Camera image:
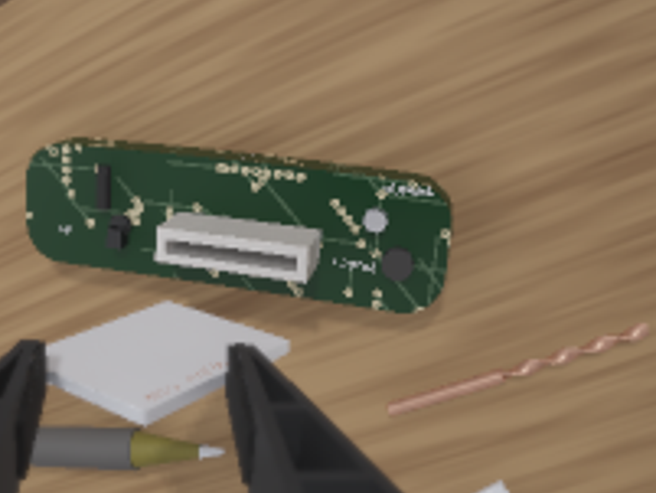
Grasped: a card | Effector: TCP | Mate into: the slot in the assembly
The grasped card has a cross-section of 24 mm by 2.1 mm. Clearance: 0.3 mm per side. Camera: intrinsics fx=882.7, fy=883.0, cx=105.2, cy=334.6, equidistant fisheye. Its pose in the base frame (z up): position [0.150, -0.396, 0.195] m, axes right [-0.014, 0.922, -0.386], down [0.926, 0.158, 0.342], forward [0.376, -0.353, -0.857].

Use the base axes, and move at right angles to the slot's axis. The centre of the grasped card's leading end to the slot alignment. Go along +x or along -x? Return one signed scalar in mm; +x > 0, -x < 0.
-4.3
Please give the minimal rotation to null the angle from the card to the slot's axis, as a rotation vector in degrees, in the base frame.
[-22, -1, 0]
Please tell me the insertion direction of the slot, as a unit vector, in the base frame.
[0.00, 0.00, -1.00]
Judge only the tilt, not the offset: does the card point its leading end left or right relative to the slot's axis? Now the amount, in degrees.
22 degrees right
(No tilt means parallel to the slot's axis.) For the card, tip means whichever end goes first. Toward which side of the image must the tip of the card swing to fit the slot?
Left
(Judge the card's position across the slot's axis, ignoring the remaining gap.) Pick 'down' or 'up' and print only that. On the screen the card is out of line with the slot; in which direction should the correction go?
up
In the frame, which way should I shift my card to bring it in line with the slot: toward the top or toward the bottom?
top
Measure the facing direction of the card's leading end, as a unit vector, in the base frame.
[-0.01, 0.38, -0.93]
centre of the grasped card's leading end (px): (225, 325)
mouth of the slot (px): (229, 255)
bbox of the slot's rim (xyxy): [164, 239, 297, 272]
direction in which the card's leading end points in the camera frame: [0.71, -0.27, 0.66]
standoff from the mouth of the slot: 23.3 mm
